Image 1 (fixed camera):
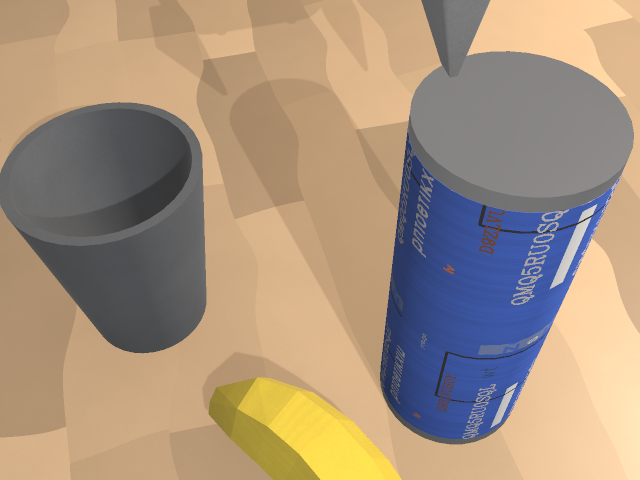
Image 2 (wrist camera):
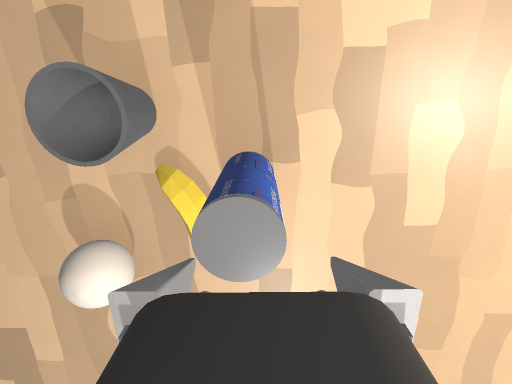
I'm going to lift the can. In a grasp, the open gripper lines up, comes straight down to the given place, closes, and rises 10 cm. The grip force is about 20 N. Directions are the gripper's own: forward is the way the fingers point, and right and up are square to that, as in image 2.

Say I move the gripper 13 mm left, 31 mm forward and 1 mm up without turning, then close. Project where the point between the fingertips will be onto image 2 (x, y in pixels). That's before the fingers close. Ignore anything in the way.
[239, 231]

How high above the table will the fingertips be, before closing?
121 mm

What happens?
It's held firmly, and lifts cleanly.

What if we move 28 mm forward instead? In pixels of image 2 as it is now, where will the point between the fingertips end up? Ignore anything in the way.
[262, 234]

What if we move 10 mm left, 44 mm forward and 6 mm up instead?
[246, 214]

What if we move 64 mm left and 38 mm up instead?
[120, 188]

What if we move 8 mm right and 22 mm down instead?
[278, 297]

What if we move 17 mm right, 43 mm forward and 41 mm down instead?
[287, 278]

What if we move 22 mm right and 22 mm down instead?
[305, 298]

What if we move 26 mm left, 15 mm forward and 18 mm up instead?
[212, 215]

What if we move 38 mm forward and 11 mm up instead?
[261, 210]
